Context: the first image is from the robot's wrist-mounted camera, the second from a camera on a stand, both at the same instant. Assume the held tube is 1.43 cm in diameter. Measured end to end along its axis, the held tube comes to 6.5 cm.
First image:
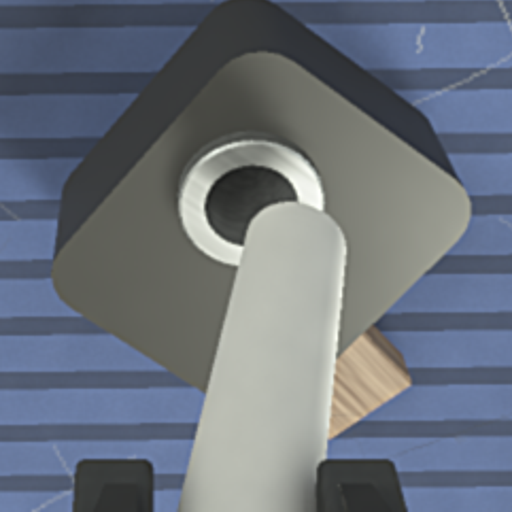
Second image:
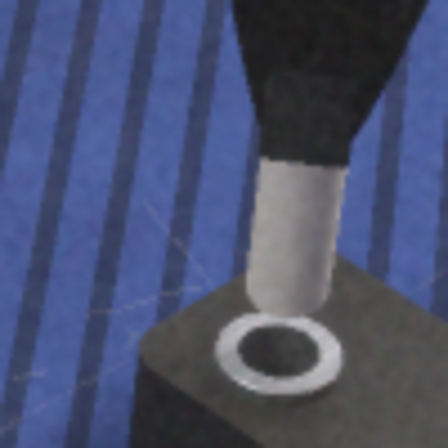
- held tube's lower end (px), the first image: x=295, y=245
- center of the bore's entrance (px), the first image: x=251, y=206
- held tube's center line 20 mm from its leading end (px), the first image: x=279, y=335
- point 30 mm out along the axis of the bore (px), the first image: x=274, y=339
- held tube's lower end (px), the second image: x=287, y=285
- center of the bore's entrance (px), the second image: x=279, y=351
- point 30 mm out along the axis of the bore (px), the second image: x=299, y=212
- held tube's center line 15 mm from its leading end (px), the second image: x=294, y=230
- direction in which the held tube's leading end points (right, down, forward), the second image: [0.03, 0.48, 0.88]
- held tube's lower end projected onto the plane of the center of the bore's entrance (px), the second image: x=280, y=331
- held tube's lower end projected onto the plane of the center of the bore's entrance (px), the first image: x=286, y=205
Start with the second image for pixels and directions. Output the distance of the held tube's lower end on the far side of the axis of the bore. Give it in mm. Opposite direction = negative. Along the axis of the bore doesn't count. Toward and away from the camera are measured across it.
5.3
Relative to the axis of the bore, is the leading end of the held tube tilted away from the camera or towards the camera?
away
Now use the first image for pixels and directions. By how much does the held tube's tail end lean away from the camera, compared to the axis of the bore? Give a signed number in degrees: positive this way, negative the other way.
-3
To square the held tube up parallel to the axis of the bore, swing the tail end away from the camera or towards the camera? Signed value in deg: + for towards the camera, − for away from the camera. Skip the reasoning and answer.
-3
